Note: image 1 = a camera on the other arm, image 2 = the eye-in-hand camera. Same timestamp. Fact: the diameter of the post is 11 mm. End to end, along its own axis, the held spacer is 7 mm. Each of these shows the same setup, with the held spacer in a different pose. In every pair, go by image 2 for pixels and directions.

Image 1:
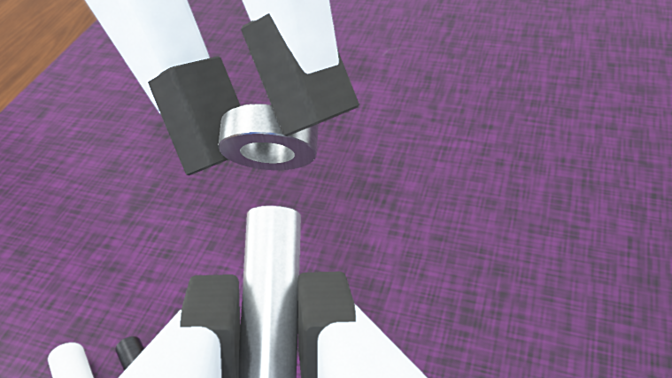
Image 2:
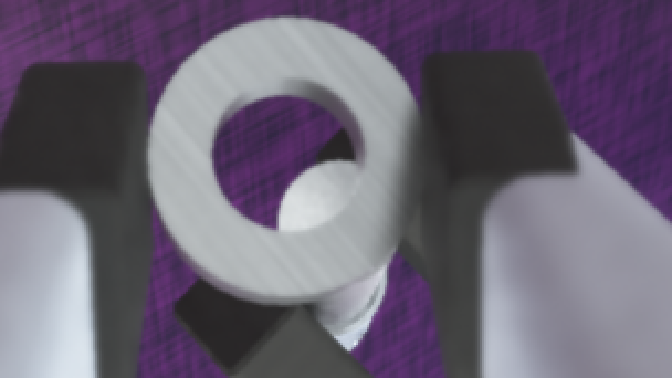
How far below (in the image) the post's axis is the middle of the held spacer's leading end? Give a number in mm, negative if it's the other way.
-2
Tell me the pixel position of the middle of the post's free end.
(340, 222)
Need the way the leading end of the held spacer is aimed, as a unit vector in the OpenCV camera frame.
[-0.11, 0.34, 0.93]

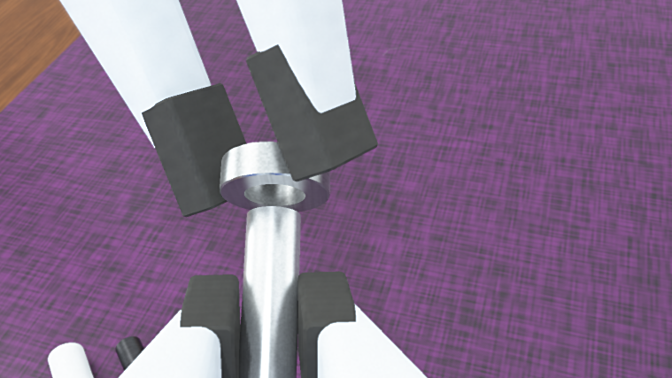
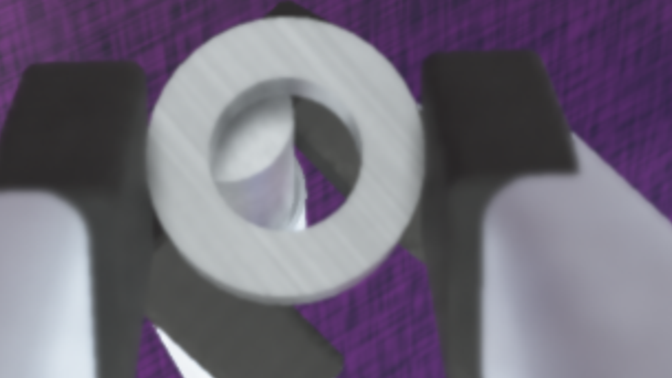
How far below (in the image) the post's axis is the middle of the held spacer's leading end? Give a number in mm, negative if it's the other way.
5
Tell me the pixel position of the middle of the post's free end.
(226, 114)
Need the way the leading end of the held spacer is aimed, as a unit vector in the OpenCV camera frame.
[-0.04, 0.34, 0.94]

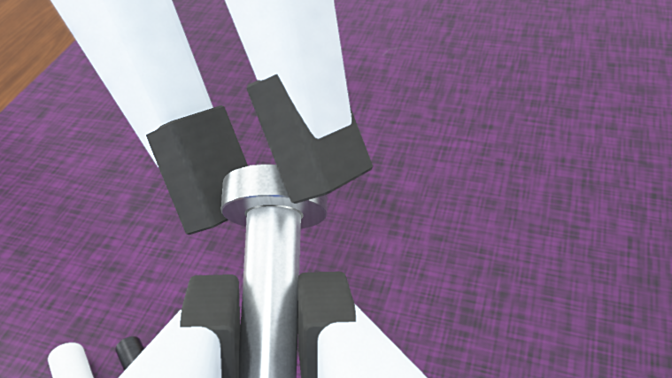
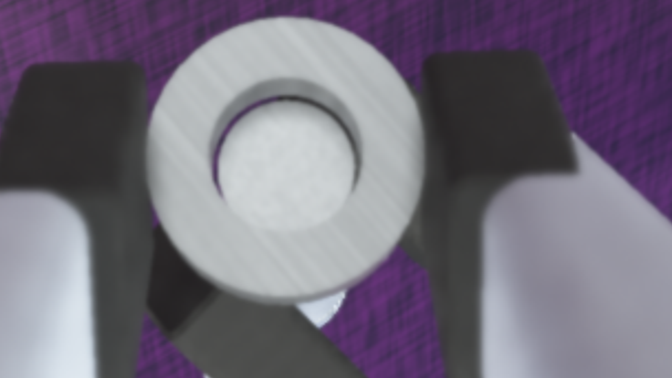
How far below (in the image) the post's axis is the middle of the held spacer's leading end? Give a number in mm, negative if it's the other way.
0
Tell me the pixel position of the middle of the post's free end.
(286, 168)
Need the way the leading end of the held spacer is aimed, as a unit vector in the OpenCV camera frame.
[-0.04, 0.34, 0.94]

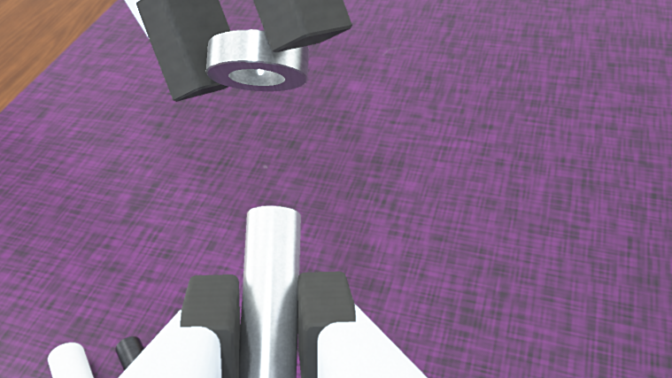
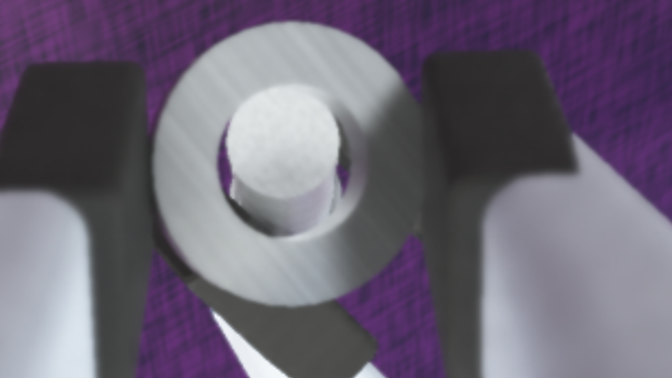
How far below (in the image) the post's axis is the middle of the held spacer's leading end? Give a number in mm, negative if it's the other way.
7
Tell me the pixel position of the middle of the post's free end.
(283, 141)
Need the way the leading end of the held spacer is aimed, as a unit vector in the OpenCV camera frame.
[-0.22, 0.18, 0.96]

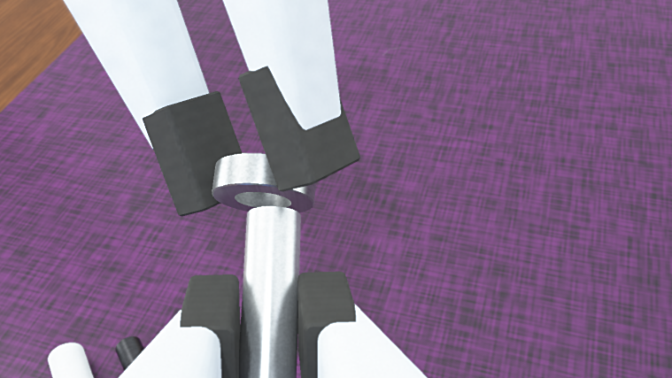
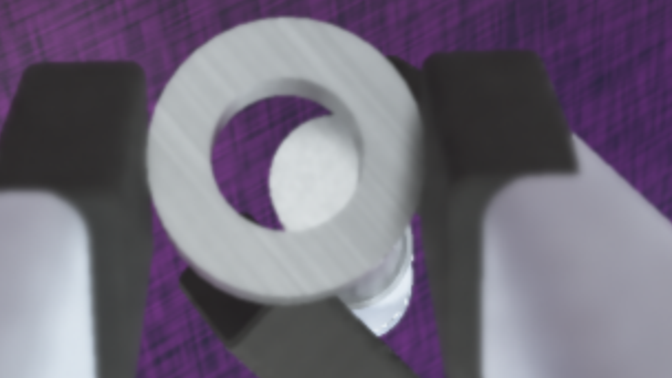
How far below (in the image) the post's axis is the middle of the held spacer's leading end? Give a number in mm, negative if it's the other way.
0
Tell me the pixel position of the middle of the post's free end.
(335, 180)
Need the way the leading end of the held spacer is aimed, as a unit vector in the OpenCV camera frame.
[-0.08, 0.34, 0.94]
